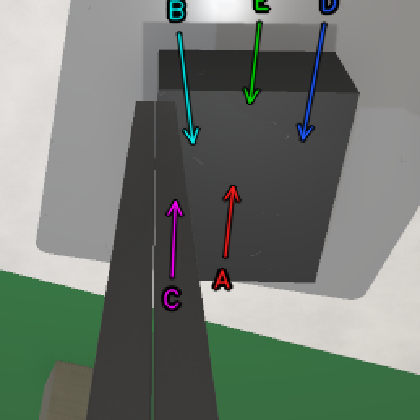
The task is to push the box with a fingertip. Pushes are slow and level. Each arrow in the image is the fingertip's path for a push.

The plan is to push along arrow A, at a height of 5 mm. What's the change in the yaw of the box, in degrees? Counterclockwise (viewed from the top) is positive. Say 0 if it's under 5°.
0
